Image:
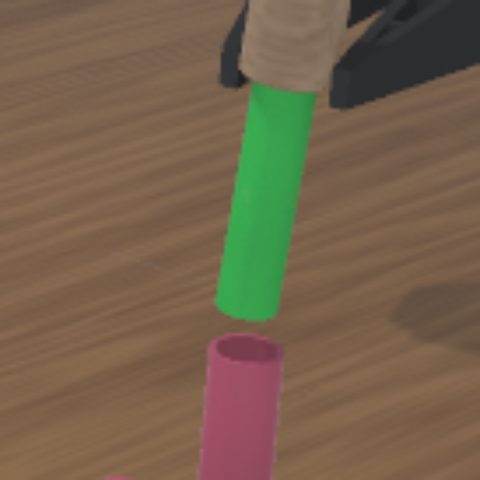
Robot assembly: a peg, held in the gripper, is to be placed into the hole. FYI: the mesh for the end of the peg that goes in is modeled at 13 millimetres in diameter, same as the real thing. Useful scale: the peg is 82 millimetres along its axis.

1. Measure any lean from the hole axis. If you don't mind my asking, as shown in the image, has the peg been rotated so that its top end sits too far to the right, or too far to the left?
Its top end sits 4.5° too far to the right.
